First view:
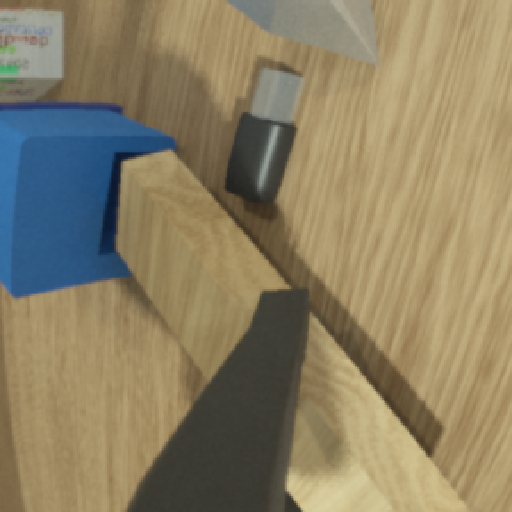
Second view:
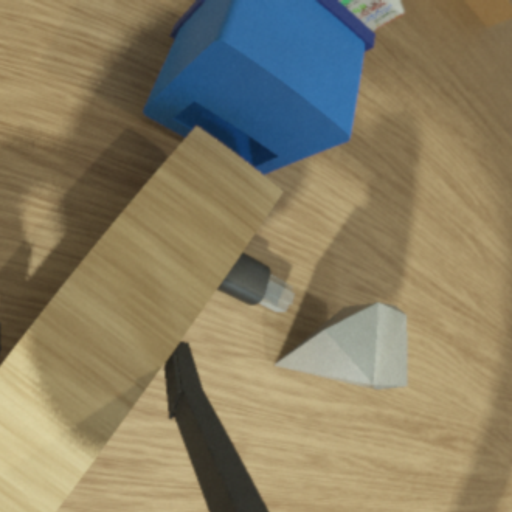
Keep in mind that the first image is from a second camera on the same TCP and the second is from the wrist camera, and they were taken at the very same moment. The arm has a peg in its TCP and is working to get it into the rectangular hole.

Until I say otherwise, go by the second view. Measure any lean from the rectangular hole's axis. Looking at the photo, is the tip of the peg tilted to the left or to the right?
To the right.

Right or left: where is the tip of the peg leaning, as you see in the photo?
right

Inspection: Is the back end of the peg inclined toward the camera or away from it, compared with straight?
The back end is inclined 7° toward the camera.

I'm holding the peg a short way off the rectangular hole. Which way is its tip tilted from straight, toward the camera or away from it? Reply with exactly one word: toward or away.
away

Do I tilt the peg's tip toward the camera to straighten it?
Yes.

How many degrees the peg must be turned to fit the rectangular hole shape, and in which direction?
16° clockwise

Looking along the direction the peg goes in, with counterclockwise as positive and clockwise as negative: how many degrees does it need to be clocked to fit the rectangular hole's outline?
-16°

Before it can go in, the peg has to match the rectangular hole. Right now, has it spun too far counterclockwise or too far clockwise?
counterclockwise

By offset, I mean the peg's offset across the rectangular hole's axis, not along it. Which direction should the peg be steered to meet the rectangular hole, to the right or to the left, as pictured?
It should be steered to the left.
